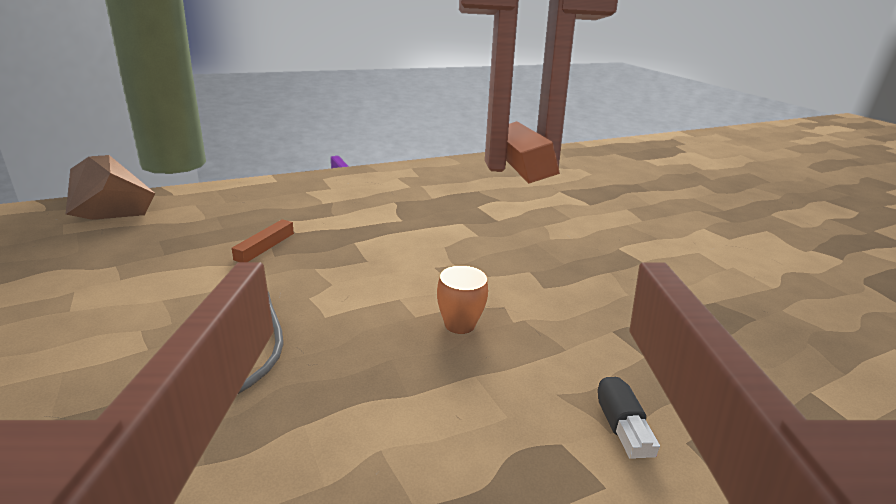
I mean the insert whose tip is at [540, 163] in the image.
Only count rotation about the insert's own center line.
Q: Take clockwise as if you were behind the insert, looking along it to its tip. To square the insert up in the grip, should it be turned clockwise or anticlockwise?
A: anticlockwise
